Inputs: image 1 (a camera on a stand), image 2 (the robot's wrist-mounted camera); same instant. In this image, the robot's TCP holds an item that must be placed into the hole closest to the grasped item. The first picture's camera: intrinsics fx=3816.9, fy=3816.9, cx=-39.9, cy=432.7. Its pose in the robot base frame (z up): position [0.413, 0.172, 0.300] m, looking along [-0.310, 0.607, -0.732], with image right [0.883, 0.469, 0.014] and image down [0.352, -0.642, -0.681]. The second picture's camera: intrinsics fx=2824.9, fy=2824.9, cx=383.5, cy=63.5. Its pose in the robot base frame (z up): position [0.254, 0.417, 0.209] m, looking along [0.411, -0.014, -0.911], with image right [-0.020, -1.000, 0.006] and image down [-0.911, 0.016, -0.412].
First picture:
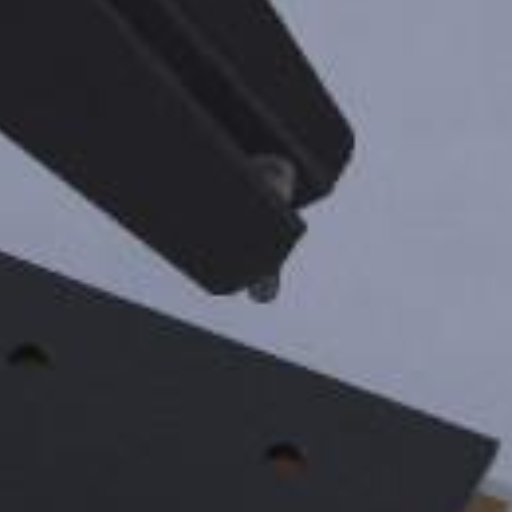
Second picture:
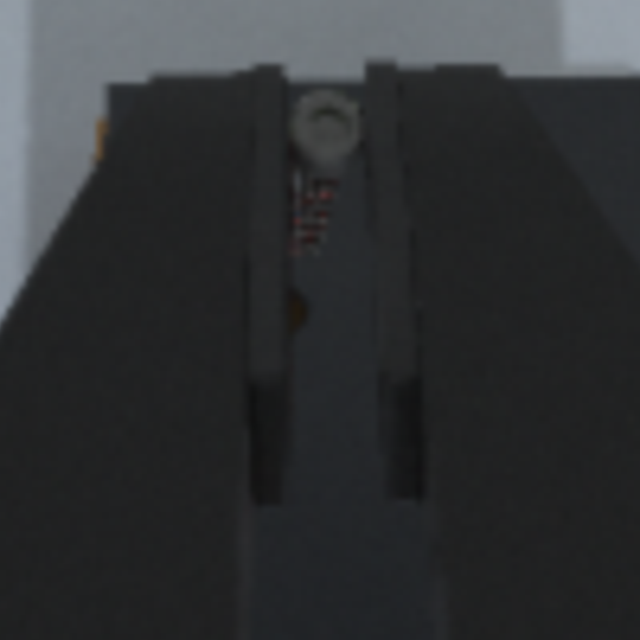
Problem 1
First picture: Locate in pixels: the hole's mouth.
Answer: (285, 456)

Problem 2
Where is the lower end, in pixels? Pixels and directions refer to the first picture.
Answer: (263, 292)

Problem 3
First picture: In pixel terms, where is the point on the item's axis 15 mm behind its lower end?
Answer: (267, 192)

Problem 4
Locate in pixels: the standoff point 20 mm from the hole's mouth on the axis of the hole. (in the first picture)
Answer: (300, 318)

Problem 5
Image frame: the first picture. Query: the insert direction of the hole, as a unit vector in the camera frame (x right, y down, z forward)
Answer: [-0.01, 0.68, 0.73]

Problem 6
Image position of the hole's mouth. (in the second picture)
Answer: (278, 308)

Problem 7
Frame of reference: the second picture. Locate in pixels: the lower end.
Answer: (299, 236)

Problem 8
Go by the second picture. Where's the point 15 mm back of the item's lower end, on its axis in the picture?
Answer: (323, 145)

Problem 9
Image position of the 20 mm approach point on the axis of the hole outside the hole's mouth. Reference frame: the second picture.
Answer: (269, 208)

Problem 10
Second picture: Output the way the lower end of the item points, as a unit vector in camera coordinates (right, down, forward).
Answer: [-0.12, 0.42, 0.90]

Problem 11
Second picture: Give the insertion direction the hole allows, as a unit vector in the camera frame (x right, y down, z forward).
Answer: [-0.01, 0.41, 0.91]

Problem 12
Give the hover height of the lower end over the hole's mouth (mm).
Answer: 23.7 mm

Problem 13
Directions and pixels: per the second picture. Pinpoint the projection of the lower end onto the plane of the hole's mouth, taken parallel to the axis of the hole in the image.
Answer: (306, 353)

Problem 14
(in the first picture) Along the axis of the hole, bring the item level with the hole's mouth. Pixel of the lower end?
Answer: (246, 457)

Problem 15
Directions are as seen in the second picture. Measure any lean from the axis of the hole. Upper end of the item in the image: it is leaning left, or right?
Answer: right

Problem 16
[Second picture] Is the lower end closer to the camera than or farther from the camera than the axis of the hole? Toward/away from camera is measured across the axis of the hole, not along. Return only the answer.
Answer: Closer

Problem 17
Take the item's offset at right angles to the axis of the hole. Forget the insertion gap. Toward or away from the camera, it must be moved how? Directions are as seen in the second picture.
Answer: Away from the camera
